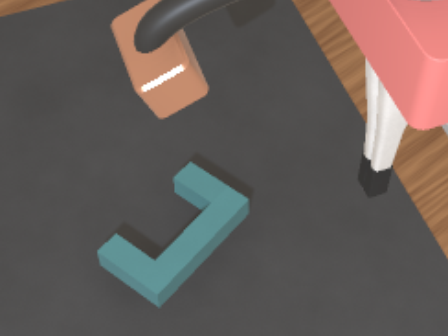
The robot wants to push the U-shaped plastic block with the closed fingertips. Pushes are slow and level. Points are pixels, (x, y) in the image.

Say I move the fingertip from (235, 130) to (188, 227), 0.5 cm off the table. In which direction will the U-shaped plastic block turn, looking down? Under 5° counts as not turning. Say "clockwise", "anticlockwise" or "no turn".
no turn

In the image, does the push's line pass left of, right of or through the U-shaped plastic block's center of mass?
Through it

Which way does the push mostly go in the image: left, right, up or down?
down
